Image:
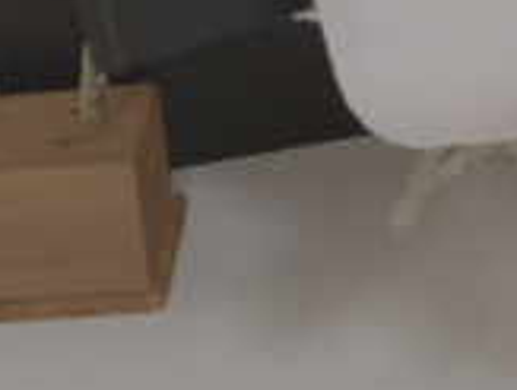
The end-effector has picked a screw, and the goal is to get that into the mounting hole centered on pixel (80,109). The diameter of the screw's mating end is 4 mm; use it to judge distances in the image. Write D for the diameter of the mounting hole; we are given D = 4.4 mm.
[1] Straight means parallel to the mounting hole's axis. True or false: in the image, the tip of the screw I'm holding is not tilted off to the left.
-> False
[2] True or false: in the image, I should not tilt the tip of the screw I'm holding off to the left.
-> True
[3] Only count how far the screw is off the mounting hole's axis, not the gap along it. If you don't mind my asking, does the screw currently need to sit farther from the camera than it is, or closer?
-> farther
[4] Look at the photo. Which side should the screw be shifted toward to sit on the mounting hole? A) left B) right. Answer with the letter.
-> A
